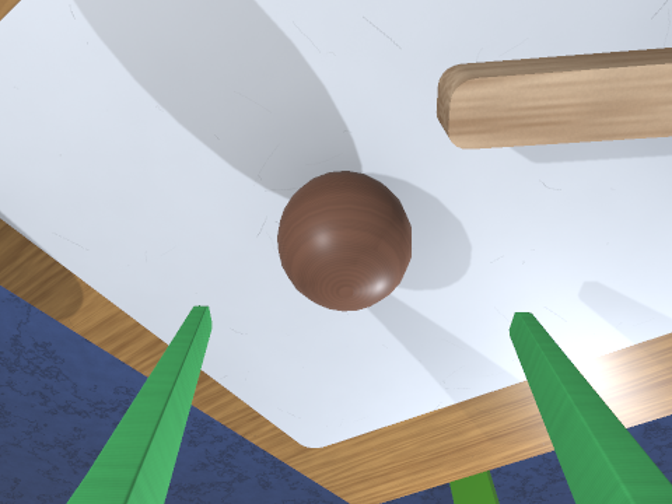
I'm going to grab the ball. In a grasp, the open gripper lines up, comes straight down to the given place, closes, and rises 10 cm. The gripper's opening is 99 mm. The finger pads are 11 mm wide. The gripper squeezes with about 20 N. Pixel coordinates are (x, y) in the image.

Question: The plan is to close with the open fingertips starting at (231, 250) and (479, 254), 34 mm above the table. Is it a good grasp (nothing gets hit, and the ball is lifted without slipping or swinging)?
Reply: Yes.
